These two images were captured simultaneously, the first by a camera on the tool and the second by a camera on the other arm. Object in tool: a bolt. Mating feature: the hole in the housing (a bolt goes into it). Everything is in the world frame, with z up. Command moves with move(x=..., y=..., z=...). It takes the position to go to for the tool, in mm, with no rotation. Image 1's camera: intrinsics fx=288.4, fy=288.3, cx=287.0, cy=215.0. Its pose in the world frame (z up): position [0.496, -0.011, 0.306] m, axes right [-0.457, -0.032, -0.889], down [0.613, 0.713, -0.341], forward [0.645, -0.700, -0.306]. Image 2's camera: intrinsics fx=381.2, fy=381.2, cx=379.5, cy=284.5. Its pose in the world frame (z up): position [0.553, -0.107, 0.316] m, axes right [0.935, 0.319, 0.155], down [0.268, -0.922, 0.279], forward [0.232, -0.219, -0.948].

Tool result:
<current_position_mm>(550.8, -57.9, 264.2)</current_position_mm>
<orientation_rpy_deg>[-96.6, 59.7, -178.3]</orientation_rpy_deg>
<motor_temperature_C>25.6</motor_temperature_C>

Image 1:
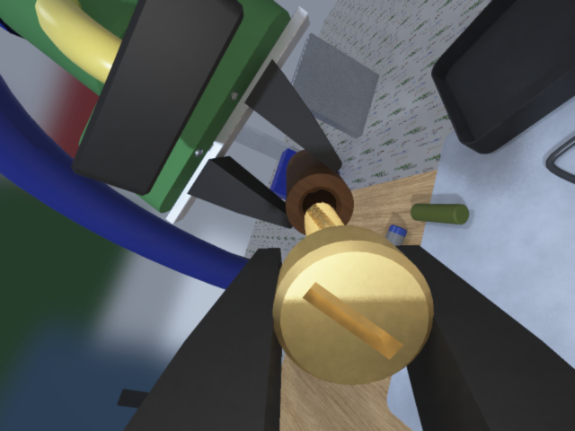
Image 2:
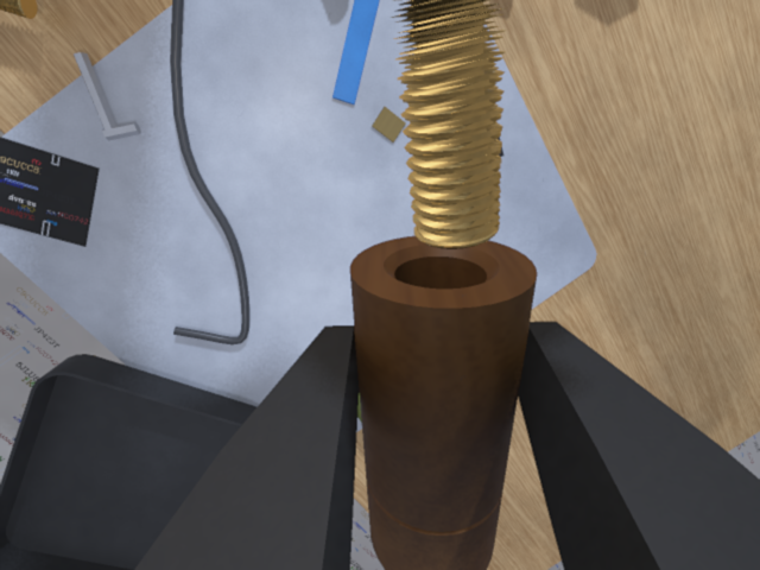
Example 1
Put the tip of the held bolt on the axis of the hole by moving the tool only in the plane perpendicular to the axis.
move(x=547.8, y=-59.4, z=265.8)
